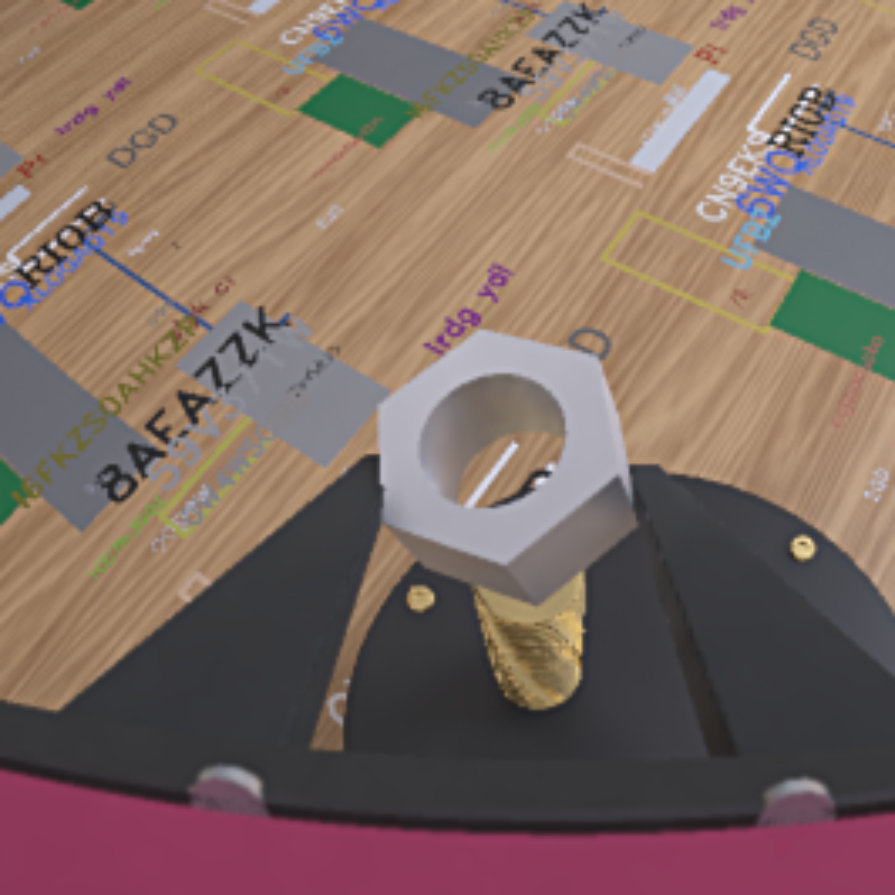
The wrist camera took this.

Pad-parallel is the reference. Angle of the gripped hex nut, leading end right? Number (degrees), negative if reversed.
16

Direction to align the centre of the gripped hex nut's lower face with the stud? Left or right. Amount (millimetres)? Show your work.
Leading end at (523, 491), stud at (526, 571)
Gap along the axis ≈ 29.0 mm
Pushed straight on, it lands at (531, 568)
Its miss has a component of 4.6 px right
Scale that way ≈ 5.77 px/mm
Offset = 4.6 / 5.77 = 0.8 mm
So: 0.8 mm left

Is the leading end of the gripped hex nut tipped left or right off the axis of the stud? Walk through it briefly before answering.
Leading end at (523, 491)
10 mm back along its center line: (505, 462)
If it were straight, that would be at (520, 459)
The difference has a component of 15.3 px left
At about 7.16 px/mm, that's 15.3 / 7.16 = 2.1 mm
Its rear end leans asin(2.1 / 10) = 12° that way, so its leading end points right
So: right

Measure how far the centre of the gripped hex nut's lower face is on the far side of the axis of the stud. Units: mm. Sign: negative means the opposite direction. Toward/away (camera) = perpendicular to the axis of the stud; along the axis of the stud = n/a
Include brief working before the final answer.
Leading end at (523, 491), stud at (526, 571)
Gap along the axis ≈ 29.0 mm
Pushed straight on, it lands at (531, 568)
Its miss has a component of 3.2 px away from the camera
Scale that way ≈ 5.22 px/mm
Offset = 3.2 / 5.22 = 0.6 mm
So: 0.6
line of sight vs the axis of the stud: 23°
